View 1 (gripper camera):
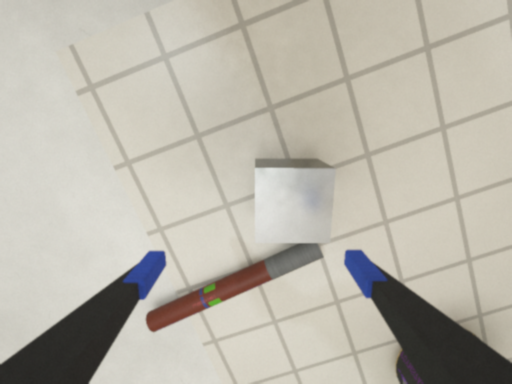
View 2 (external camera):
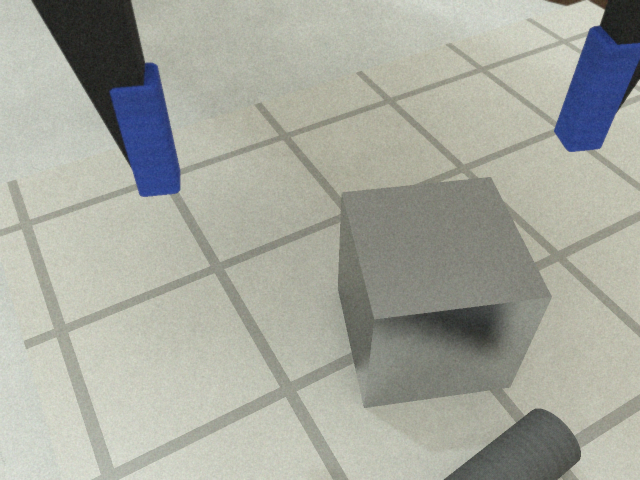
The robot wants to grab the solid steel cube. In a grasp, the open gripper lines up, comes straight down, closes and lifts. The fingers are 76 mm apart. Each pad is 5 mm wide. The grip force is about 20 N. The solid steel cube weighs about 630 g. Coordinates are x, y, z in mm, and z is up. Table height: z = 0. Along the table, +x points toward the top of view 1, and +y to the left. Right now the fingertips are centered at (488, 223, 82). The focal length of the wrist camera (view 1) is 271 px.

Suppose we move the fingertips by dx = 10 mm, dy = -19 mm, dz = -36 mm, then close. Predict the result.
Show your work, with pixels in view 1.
Open fingertips: (220, 209) and (359, 208)
Their height above the table: 45 mm
Way in: clear.
Between the pads: nothing. They close 2 mm short of it.
Answer: The fingers miss it, and close on air.

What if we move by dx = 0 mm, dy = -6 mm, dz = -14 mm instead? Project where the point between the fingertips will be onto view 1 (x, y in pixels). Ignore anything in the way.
(268, 243)

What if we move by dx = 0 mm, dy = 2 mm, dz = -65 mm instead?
(251, 210)

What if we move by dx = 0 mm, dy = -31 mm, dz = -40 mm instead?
(309, 223)

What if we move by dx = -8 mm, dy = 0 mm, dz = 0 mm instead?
(255, 275)
